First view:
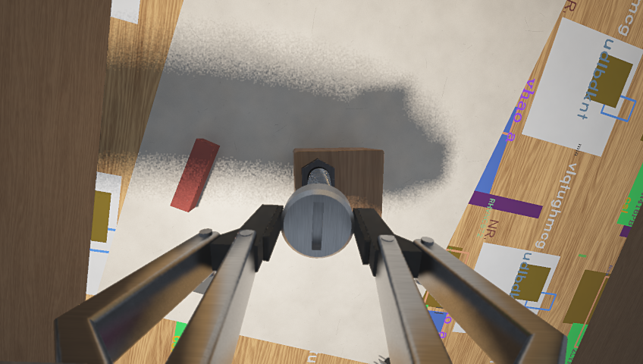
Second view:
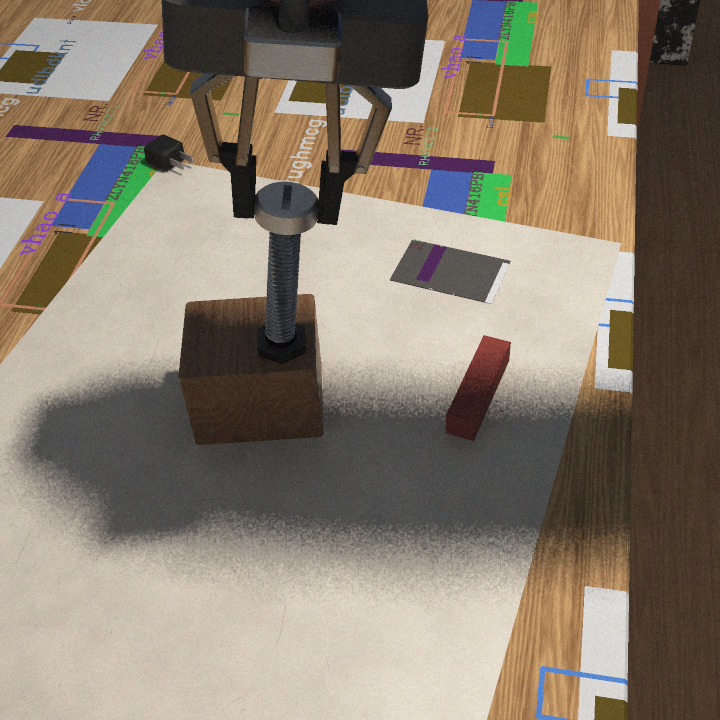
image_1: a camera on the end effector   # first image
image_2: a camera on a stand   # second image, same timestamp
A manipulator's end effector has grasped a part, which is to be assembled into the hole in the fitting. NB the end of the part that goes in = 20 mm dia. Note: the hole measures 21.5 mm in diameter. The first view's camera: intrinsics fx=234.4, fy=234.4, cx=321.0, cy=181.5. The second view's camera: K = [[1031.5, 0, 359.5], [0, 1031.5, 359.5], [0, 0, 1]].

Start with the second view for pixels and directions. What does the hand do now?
Tilt the part's back end 8 degrees left and 3 degrees closer to the camera, pivoting on its tip. Then push it straight in.
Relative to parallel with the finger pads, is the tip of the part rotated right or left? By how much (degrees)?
0 degrees
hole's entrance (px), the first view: [318, 177]
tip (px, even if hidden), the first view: [319, 178]
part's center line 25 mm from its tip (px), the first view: [319, 184]
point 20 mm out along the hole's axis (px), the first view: [321, 181]
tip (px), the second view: [280, 333]
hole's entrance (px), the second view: [281, 336]
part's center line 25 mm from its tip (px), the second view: [281, 304]
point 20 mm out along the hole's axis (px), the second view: [278, 314]
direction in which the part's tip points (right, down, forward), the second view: [-0.09, 0.74, 0.67]
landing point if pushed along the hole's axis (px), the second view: [280, 336]
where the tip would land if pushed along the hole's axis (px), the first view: [319, 177]
